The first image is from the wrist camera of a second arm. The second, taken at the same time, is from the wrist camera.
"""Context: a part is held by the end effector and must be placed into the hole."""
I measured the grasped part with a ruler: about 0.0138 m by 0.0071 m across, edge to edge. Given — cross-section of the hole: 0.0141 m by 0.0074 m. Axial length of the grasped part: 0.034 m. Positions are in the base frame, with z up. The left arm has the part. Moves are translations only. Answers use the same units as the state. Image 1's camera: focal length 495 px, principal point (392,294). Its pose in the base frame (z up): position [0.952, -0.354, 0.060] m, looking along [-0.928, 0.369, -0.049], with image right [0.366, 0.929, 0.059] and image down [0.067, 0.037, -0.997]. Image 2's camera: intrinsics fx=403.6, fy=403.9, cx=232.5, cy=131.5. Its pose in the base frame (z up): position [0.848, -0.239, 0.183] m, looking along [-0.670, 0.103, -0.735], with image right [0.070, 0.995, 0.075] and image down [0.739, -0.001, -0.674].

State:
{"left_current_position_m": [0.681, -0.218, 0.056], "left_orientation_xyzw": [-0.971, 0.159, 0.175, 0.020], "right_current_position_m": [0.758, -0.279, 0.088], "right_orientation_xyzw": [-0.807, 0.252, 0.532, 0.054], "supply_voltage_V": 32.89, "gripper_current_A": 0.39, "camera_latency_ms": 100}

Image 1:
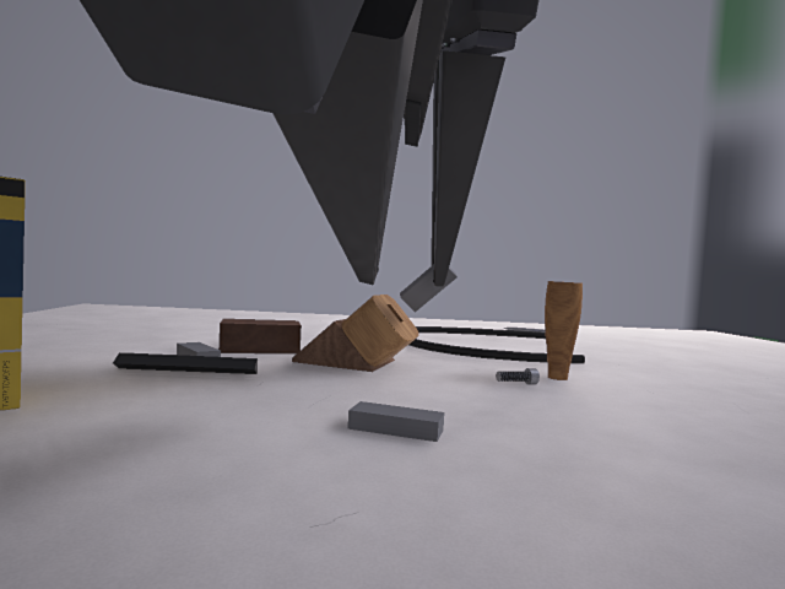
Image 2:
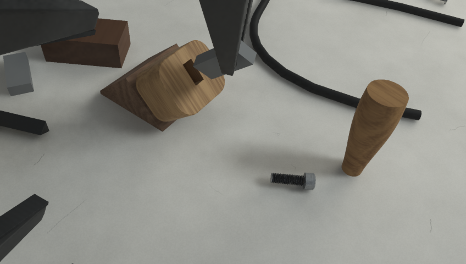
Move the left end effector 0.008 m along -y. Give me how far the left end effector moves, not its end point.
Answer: [0.000, -0.008, 0.000]
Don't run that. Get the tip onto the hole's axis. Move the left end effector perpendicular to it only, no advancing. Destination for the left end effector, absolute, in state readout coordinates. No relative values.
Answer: [0.681, -0.218, 0.056]
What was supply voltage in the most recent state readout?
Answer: 32.89 V
